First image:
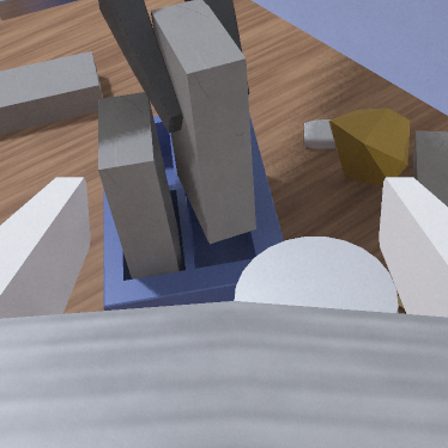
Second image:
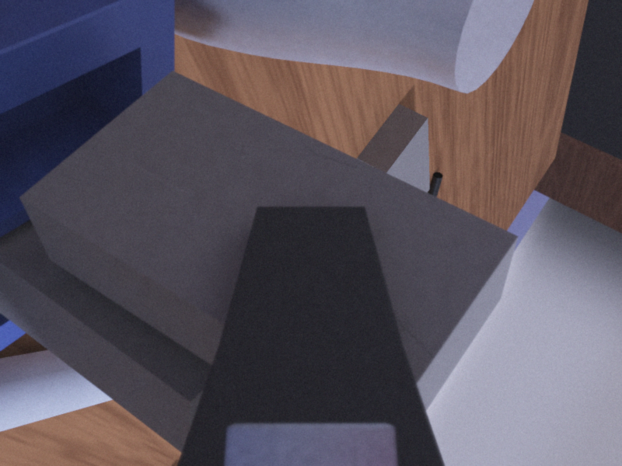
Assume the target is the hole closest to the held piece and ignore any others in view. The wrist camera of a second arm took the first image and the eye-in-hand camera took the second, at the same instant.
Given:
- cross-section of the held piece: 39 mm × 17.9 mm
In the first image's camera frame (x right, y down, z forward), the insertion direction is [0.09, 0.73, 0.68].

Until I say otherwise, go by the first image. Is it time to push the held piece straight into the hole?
Not yet. Twist the held piece 12.2° clockwise, as seen from its tail end. Then push it straight in.
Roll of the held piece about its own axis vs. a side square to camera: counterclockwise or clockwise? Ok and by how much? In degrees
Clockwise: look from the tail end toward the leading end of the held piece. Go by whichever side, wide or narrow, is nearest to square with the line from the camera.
counterclockwise, 14.6°
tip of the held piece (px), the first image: (215, 201)
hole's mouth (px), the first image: (218, 221)
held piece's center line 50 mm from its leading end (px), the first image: (202, 94)
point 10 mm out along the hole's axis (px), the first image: (215, 203)
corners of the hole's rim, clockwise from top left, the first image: (184, 188), (239, 179), (256, 258), (194, 268)
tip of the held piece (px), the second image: (112, 163)
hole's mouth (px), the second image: (60, 138)
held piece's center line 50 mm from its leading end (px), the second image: (329, 285)
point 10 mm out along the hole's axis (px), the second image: (96, 161)
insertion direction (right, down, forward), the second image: [-0.80, -0.47, 0.37]
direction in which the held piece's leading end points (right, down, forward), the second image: [-0.82, -0.44, 0.38]
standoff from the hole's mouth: 12.6 mm
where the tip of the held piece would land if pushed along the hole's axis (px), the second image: (66, 135)
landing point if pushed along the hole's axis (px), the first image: (218, 224)
